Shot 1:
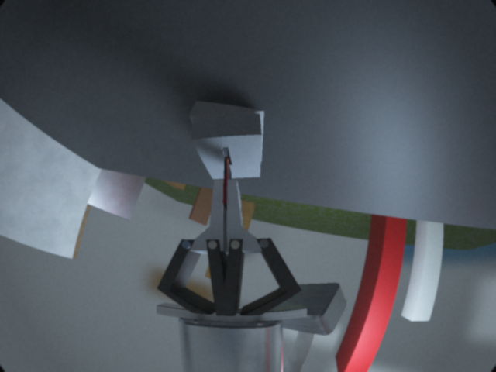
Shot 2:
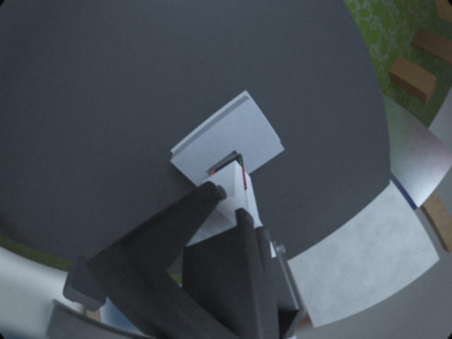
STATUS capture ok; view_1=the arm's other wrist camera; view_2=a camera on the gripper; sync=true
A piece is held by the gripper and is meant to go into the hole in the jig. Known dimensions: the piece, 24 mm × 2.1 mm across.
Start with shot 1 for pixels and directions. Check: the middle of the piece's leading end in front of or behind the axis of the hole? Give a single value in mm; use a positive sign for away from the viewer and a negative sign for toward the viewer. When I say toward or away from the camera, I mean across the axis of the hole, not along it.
3.4
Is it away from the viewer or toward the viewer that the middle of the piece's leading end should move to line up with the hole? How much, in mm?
Toward, 3.4 mm
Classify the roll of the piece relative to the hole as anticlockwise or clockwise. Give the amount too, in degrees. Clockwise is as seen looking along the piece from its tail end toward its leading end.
0 deg
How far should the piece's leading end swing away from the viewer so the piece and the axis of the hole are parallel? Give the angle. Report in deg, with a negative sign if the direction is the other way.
-5
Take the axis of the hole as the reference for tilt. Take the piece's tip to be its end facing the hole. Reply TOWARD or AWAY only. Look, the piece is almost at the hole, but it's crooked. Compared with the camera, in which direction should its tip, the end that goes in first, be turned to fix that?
TOWARD
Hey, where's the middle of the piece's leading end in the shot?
x=228, y=165
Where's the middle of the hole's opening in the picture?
x=227, y=156
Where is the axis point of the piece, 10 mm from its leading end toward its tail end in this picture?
x=228, y=178
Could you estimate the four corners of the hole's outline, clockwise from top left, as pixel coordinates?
x=222, y=147, x=227, y=147, x=232, y=164, x=227, y=164
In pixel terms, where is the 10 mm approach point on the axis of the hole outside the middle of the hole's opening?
x=227, y=169
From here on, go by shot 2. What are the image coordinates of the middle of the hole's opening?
x=220, y=163
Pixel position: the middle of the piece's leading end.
x=225, y=164
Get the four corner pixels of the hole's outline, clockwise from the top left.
x=204, y=172, x=234, y=150, x=237, y=154, x=208, y=175
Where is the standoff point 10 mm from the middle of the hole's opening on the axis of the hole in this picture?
x=221, y=171
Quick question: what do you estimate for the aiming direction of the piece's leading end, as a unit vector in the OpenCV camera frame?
[0.00, -0.56, 0.83]
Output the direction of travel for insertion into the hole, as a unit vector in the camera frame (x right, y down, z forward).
[-0.07, -0.51, 0.86]
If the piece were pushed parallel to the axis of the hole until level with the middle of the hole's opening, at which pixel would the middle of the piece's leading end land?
x=224, y=160
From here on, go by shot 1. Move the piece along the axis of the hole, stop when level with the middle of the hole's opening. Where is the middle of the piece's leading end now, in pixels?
x=228, y=159
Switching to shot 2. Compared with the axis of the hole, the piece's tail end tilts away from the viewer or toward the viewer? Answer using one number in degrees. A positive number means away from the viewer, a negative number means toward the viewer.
3
